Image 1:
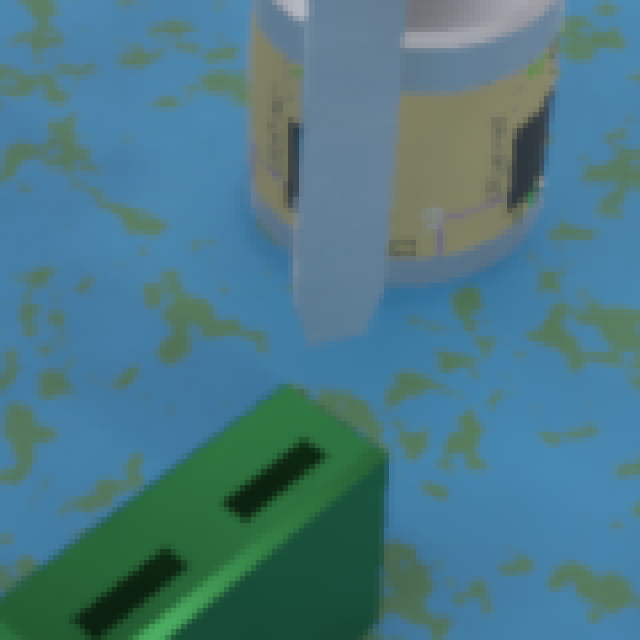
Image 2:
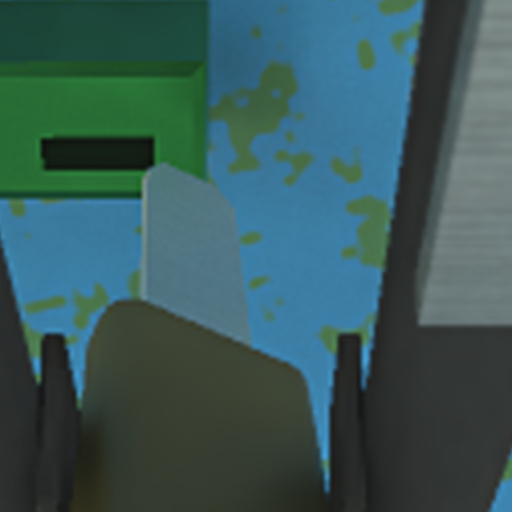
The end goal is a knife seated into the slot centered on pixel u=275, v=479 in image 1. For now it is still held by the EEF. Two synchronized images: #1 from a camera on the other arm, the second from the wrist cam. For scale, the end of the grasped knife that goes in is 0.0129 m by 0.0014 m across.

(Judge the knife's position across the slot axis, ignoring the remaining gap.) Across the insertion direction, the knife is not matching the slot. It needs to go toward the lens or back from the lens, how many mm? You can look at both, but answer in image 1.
Toward the lens, 11.3 mm.

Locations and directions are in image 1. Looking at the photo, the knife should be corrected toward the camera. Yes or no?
Yes

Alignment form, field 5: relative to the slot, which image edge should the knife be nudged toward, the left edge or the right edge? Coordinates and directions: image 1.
Left edge

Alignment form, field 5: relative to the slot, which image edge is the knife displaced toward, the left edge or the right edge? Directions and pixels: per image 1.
Right edge

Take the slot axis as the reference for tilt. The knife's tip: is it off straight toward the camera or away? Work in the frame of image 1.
Toward, by 2°.

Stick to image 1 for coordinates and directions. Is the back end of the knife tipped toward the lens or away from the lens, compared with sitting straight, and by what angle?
Away from the lens, 2°

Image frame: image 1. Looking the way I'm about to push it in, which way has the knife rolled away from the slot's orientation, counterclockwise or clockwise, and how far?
Clockwise, 26°.

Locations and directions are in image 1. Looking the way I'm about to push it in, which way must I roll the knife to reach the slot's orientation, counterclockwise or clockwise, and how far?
Counterclockwise, 26°.

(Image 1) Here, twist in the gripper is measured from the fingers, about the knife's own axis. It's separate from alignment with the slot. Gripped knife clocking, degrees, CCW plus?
-26°

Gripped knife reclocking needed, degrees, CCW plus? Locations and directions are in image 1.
+26°

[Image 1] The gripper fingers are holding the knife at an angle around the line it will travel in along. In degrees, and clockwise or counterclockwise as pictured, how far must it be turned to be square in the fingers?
26 degrees, counterclockwise
